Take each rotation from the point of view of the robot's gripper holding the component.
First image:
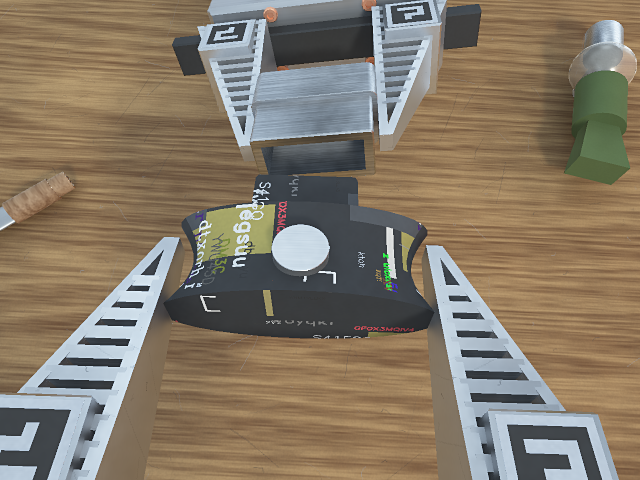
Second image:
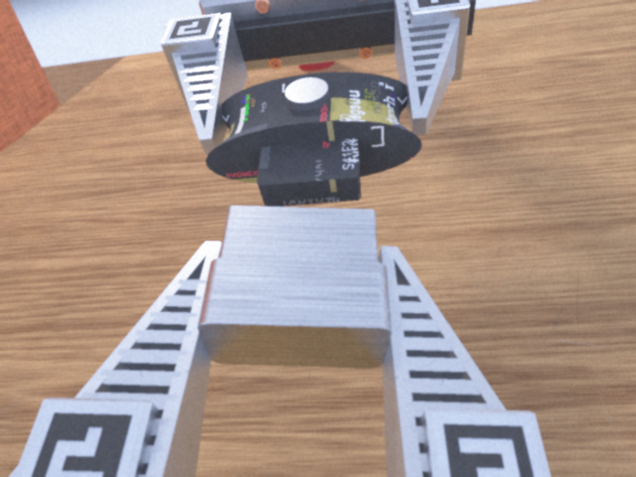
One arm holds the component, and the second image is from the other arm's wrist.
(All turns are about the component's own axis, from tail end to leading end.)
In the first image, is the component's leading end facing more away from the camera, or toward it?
Away
